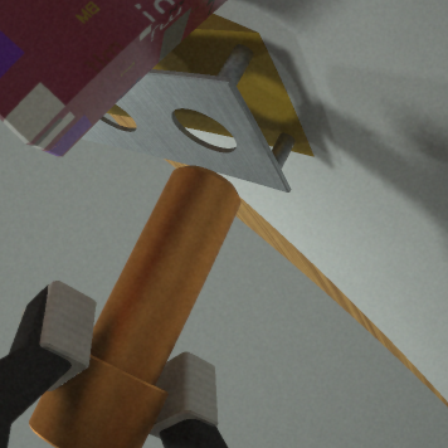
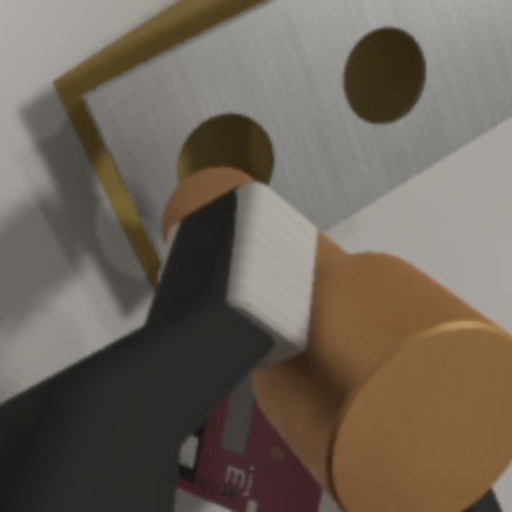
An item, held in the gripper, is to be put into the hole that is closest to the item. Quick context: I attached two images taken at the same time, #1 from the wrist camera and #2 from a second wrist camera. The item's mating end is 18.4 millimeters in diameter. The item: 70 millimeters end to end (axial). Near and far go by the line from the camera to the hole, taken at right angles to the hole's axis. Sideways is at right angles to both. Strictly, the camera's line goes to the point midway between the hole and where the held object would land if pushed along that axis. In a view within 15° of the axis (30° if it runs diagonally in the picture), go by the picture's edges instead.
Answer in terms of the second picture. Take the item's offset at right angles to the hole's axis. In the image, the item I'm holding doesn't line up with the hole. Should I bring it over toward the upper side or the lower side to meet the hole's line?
upper
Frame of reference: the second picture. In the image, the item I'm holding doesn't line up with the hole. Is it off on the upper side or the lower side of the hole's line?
lower
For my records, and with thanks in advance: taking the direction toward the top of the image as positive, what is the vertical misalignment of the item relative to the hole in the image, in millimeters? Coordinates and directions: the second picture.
-8.9 mm
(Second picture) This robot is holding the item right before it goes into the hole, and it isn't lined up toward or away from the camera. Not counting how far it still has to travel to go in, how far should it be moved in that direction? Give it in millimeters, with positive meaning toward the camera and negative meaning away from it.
-4.9 mm
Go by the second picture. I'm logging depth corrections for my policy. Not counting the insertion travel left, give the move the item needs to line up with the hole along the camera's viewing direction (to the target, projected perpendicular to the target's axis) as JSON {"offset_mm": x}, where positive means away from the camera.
{"offset_mm": 4.9}
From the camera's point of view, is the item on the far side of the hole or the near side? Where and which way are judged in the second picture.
The near side
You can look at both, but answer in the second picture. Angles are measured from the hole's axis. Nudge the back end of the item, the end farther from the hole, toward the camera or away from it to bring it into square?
Away from it
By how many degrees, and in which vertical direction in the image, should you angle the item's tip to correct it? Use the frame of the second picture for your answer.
4.5° down
